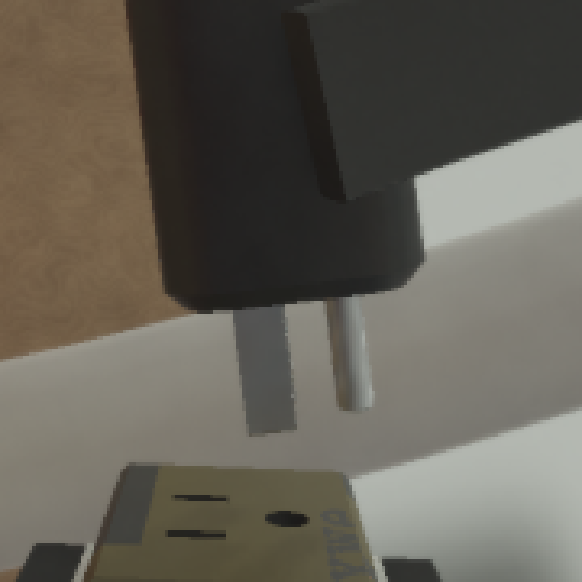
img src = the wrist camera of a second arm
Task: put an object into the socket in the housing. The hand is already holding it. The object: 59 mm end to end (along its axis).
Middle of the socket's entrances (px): [239, 517]
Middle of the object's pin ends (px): [312, 413]
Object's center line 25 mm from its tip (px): [287, 226]
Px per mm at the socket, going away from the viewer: 2.9
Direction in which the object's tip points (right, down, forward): [0.13, 0.99, 0.02]
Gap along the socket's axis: 10 mm
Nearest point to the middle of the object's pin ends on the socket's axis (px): [242, 432]
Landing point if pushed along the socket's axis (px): [309, 492]
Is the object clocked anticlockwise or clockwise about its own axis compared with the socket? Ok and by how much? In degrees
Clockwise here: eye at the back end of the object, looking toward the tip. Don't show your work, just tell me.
2° clockwise
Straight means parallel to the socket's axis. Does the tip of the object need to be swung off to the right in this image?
No.
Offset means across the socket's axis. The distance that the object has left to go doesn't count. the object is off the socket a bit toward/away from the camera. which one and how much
away, 11 mm
